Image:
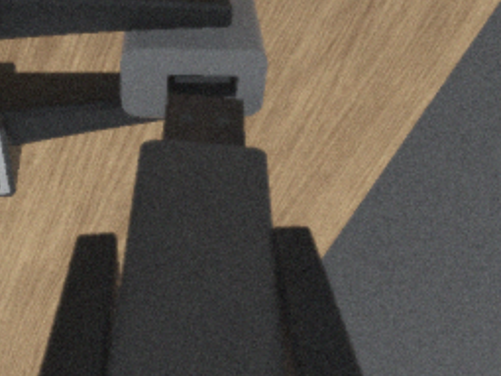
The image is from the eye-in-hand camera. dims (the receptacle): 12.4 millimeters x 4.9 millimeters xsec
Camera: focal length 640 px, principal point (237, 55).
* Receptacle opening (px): (202, 86)
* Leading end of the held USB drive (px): (204, 106)
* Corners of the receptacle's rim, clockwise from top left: (166, 74), (238, 75), (236, 97), (166, 97)
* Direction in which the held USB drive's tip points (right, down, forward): [-0.02, -0.58, 0.82]
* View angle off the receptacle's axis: 38°
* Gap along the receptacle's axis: 10.6 mm
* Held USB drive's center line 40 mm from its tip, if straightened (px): (220, 347)
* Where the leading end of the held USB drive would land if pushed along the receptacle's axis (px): (201, 66)
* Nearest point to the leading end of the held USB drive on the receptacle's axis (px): (205, 127)
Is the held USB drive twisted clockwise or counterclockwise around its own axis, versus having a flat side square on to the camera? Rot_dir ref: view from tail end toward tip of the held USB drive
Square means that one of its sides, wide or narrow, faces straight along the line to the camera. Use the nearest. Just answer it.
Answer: Clockwise
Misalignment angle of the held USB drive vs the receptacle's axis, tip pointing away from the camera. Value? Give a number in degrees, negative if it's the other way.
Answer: 0
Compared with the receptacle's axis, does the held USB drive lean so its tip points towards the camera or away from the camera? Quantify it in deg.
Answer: 0°
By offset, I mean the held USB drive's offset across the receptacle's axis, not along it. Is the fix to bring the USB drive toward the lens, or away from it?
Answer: Away from the lens, 4.4 mm.
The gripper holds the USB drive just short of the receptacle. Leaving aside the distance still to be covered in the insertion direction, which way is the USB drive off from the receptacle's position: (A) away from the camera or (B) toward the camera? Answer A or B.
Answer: B
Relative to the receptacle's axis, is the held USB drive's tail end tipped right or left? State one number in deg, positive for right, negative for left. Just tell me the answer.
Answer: -4
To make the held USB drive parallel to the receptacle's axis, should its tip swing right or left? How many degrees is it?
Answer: Left, 4°
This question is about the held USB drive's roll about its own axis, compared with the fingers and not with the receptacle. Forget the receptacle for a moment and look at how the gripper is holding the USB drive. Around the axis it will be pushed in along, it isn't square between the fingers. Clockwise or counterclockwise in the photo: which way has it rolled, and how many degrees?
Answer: clockwise, 4 degrees
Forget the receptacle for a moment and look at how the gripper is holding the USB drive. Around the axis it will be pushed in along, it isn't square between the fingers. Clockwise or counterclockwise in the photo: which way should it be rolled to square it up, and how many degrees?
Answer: counterclockwise, 4 degrees
